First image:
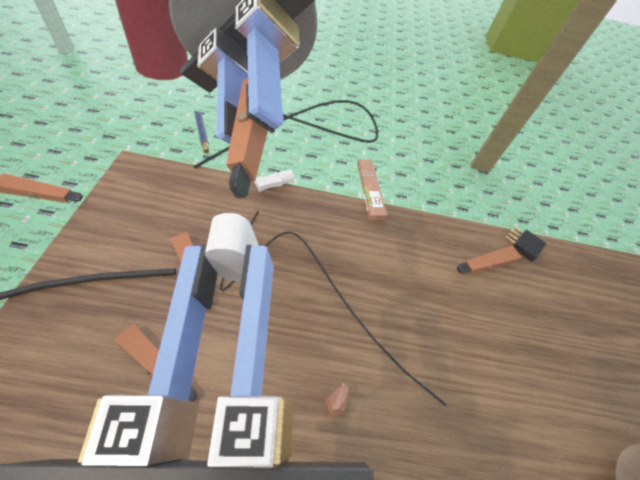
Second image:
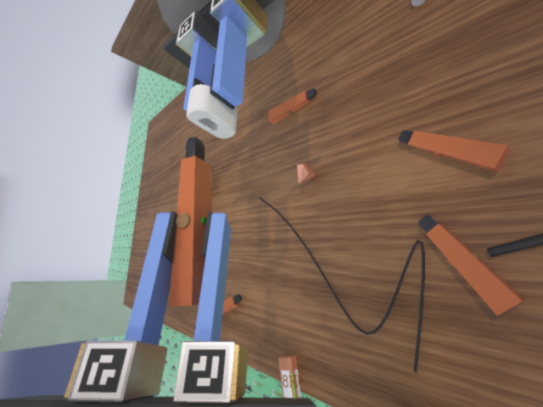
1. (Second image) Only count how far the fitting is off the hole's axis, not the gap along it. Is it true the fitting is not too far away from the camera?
Yes
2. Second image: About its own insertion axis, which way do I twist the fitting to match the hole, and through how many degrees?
Counterclockwise, through 15 degrees.
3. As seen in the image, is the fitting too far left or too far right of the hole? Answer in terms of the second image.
Too far left
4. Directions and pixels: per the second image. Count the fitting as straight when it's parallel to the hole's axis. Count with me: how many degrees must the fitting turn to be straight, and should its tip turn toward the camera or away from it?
3 degrees, away from the camera.
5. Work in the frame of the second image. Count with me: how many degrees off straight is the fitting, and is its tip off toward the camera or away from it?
3 degrees, toward the camera.
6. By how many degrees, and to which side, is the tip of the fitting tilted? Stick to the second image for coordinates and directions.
5° to the left
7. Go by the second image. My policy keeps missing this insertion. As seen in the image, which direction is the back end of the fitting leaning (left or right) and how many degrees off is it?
Right, 5 degrees
